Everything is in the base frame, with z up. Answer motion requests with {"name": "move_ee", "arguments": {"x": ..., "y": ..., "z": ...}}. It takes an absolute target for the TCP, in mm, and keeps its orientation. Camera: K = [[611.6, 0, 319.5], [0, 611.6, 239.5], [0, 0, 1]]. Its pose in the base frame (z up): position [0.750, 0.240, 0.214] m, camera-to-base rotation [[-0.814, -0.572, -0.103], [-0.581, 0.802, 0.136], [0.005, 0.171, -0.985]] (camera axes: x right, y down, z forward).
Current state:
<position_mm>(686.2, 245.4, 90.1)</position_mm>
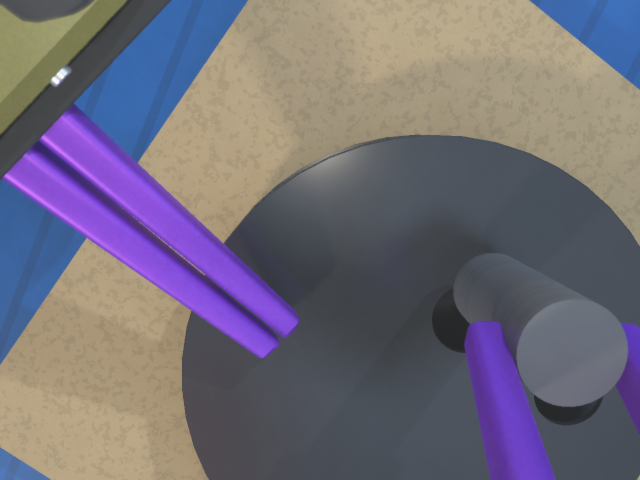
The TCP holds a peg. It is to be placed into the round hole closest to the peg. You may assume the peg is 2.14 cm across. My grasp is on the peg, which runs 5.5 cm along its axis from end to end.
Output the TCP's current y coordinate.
245.4 mm
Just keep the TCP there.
{"name": "move_ee", "arguments": {"x": 686.2, "y": 245.4, "z": 90.1}}
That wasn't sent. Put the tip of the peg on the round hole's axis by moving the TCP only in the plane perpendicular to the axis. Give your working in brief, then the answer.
Now at (686.2, 245.4, 90.1)
Move by (-4.6, 11.7, 0.0)
x: 686.2 - 4.6 = 681.6
y: 245.4 + 11.7 = 257.1
z: 90.1 + 0.0 = 90.1
So: {"name": "move_ee", "arguments": {"x": 681.6, "y": 257.1, "z": 90.1}}
